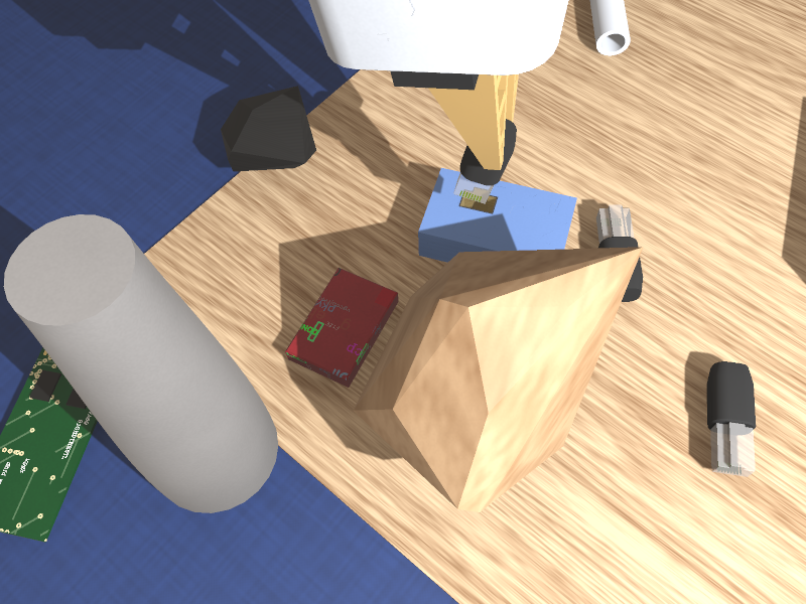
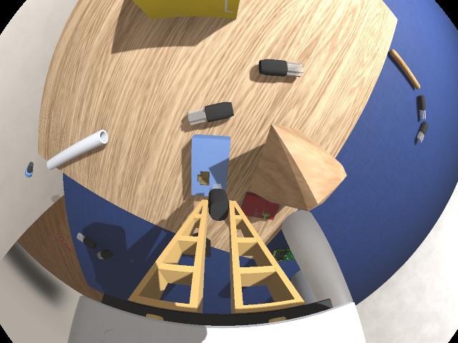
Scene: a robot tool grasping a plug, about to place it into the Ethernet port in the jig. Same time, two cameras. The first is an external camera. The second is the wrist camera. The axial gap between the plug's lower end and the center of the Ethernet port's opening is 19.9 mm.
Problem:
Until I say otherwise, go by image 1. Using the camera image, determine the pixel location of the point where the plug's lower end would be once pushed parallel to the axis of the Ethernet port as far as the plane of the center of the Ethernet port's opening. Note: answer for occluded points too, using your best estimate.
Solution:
[468, 224]

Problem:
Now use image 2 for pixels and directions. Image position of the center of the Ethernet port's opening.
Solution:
[204, 178]

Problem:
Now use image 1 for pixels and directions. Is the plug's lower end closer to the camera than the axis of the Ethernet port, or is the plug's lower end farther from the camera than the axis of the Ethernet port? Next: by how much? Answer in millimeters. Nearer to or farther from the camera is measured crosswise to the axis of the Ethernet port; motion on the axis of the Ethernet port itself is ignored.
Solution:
Closer, 10.7 mm

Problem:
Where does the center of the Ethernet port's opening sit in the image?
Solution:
[478, 201]

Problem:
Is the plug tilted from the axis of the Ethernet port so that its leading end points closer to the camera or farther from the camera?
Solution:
Farther

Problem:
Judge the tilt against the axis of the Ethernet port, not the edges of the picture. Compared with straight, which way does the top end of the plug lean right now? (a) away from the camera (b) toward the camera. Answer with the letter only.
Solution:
b

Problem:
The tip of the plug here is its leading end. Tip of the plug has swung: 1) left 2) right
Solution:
1

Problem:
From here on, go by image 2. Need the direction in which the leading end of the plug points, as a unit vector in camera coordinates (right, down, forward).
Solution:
[-0.12, -0.25, 0.96]

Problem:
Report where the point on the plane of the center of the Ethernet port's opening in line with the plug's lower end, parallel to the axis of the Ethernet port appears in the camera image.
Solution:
[217, 180]

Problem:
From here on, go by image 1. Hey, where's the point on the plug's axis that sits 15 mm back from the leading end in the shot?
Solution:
[481, 168]

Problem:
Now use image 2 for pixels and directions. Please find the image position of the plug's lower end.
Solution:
[216, 191]

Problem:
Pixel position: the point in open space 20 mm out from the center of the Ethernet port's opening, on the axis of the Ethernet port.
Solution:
[202, 189]

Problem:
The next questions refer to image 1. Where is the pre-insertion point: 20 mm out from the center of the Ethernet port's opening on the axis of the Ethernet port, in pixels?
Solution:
[481, 168]

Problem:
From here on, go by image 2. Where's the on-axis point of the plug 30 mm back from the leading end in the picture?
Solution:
[218, 206]

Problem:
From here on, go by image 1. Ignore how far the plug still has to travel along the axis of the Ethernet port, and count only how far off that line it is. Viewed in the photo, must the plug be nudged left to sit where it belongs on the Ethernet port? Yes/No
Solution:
No

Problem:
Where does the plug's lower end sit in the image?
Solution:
[471, 191]

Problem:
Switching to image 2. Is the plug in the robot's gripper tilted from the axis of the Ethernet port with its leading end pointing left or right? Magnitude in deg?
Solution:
Left, 2°

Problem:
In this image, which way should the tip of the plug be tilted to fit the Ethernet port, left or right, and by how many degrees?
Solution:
Right, 2 degrees
